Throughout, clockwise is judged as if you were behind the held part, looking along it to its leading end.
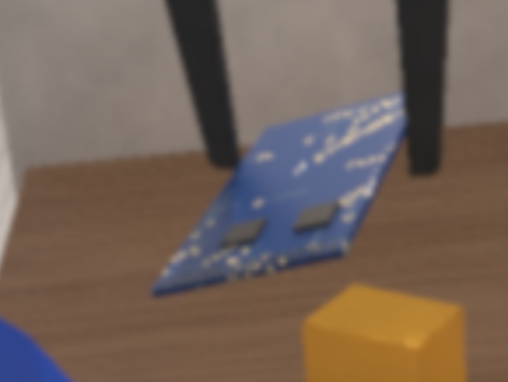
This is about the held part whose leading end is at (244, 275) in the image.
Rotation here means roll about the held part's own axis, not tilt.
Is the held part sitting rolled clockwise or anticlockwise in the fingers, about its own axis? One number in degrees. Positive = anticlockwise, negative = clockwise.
-16

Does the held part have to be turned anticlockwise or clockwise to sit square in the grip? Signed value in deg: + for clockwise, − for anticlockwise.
-16
